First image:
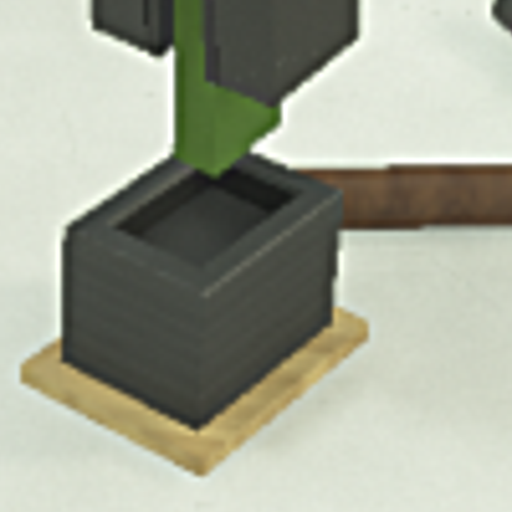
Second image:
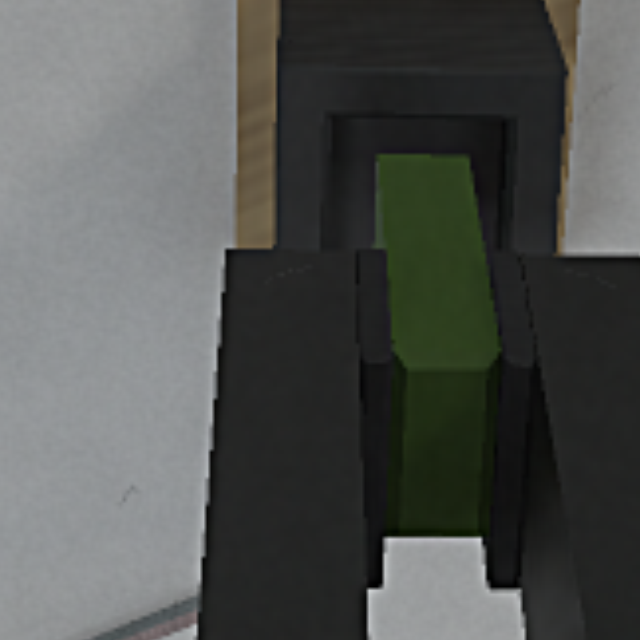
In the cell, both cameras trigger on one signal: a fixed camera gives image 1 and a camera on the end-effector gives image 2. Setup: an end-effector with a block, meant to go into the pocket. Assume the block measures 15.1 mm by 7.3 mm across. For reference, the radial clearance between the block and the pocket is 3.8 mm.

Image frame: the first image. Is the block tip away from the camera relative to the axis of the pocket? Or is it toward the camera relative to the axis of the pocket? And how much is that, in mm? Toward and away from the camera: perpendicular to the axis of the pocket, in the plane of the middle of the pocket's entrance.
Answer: 3.9 mm away
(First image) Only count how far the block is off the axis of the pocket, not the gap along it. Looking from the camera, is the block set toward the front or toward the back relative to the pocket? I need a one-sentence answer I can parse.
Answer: It is set toward the back.
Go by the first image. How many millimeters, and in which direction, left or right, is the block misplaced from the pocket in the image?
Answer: 2.4 mm, right
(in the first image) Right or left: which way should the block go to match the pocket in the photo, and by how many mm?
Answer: Left, 2.4 mm
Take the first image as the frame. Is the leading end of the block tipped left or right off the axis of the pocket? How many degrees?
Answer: 2° right
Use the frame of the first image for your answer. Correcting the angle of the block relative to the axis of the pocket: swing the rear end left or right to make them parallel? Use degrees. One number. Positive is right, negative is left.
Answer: 2
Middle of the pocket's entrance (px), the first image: (206, 206)
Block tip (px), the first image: (227, 146)
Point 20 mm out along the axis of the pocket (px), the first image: (213, 83)
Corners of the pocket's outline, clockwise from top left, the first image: (112, 222), (213, 152), (297, 191), (198, 264)
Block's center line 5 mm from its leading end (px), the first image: (227, 117)
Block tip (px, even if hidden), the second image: (418, 233)
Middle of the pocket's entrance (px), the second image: (415, 245)
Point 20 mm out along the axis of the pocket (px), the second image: (428, 355)
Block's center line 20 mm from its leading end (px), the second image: (432, 361)
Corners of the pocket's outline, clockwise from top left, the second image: (331, 120), (509, 123), (495, 365), (325, 363)
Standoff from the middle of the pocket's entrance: 7.5 mm
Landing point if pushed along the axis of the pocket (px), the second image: (414, 196)
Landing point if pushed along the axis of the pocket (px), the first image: (224, 191)
